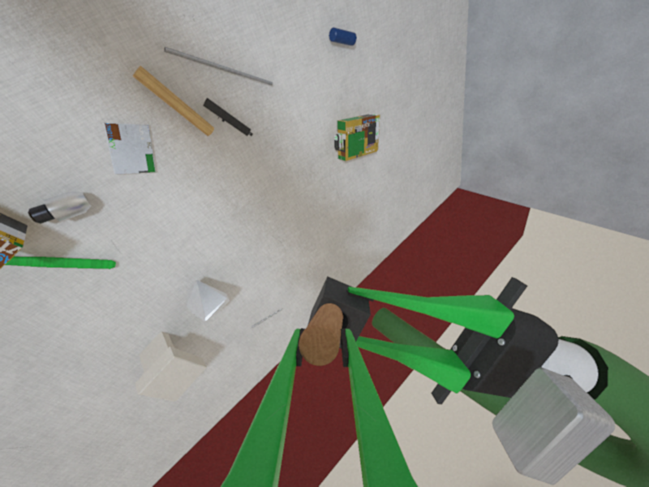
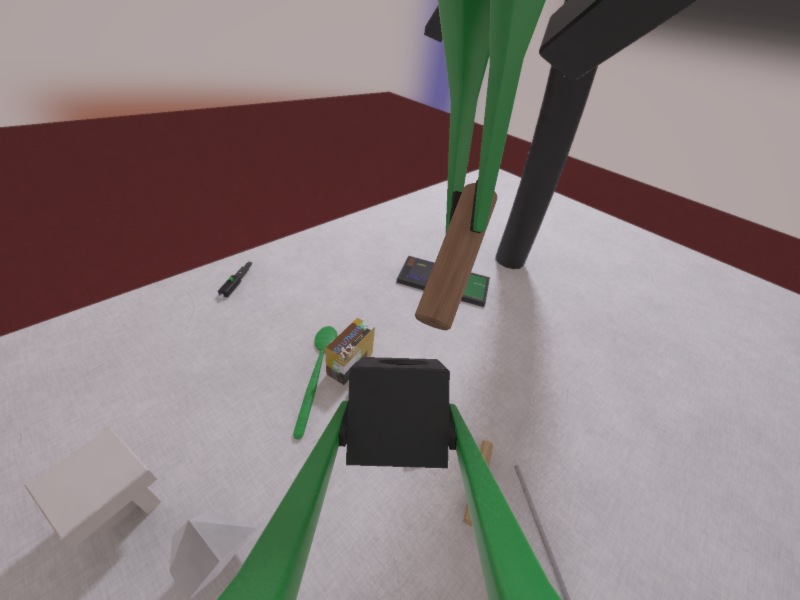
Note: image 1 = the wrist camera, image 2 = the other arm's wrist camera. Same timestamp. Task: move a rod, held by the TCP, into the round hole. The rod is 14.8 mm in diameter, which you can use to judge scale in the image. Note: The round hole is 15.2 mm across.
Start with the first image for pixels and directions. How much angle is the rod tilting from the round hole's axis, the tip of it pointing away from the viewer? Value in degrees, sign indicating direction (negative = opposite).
+21.3
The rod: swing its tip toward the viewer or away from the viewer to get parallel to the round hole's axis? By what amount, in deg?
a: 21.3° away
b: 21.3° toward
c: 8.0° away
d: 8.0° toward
b
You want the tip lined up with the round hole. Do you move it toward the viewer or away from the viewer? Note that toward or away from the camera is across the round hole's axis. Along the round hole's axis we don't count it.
Away
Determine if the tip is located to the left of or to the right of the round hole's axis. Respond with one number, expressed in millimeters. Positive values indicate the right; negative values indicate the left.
-4.4
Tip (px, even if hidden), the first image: (329, 316)
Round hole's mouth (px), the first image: (336, 322)
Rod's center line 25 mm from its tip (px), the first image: (326, 325)
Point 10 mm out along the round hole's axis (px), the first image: (335, 332)
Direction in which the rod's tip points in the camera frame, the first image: [0.09, 0.08, 0.99]
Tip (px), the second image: (431, 323)
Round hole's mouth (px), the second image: (403, 362)
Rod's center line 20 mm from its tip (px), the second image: (449, 277)
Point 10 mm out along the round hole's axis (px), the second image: (404, 334)
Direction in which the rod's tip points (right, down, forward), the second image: [-0.36, 0.91, -0.20]
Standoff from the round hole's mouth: 14.0 mm
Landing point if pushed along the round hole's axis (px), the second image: (430, 360)
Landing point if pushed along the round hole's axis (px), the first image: (331, 304)
